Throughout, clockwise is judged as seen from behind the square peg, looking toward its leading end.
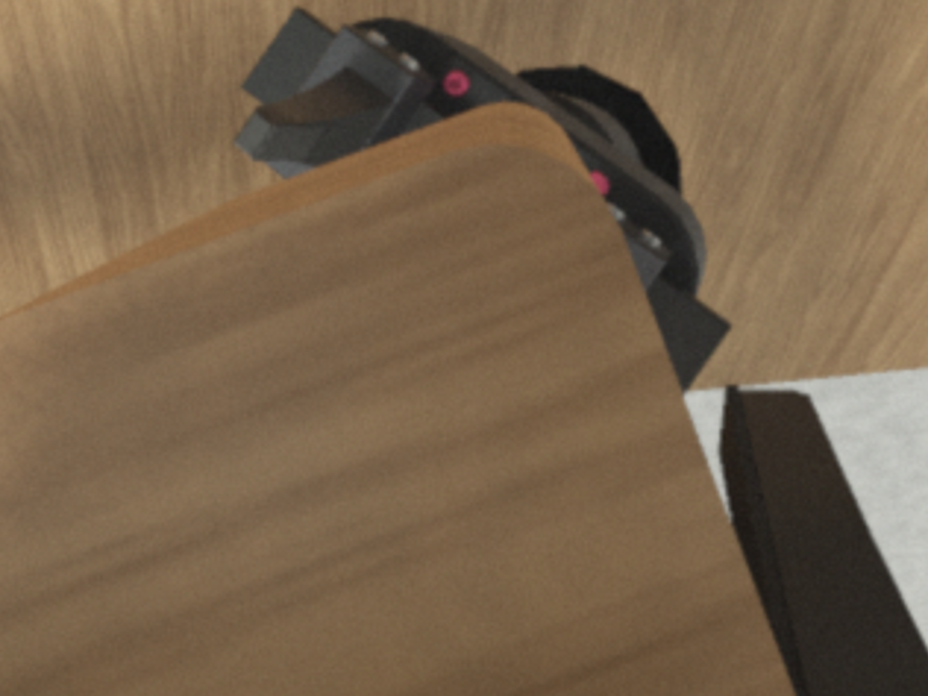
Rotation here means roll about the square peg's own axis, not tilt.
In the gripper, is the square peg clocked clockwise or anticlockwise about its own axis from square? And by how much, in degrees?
Anticlockwise, 19 degrees
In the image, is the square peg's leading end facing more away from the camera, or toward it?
Away
